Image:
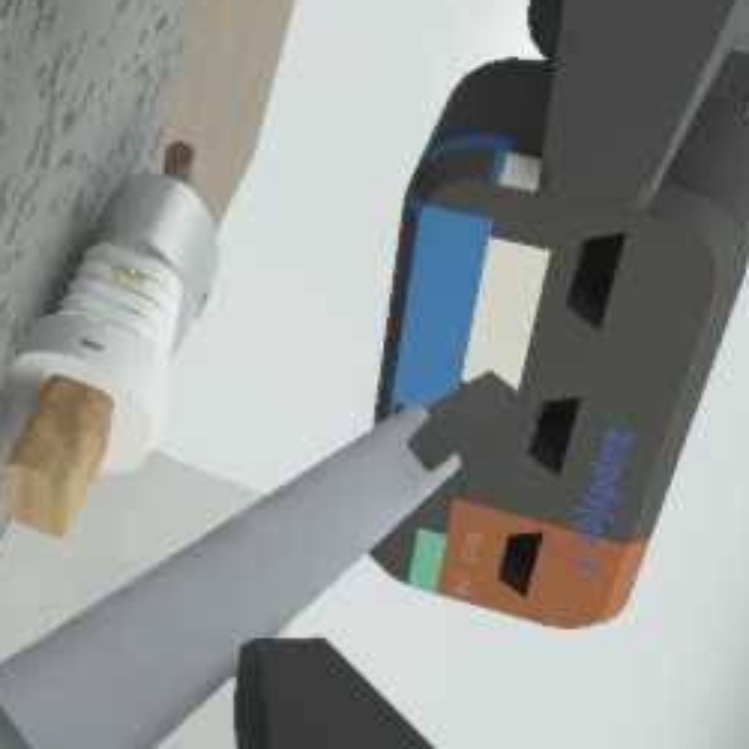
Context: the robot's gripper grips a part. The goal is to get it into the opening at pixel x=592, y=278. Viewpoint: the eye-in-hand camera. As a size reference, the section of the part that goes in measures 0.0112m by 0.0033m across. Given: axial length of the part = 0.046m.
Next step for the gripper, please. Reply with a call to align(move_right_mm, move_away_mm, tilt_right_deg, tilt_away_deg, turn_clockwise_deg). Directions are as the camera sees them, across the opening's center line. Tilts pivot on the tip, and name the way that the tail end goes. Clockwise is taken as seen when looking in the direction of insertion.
align(5.1, 7.3, 28, -11, -31)
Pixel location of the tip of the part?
[482, 397]
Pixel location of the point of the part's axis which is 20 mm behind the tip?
[289, 544]
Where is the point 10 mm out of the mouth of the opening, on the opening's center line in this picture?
[567, 351]
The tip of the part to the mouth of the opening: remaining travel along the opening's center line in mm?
25.6 mm
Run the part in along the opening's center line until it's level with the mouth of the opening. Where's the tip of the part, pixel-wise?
[558, 198]
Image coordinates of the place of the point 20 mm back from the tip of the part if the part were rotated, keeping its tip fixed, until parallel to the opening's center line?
[410, 587]
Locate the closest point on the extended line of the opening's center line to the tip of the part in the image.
[523, 479]
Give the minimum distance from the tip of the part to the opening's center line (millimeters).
8.9 mm
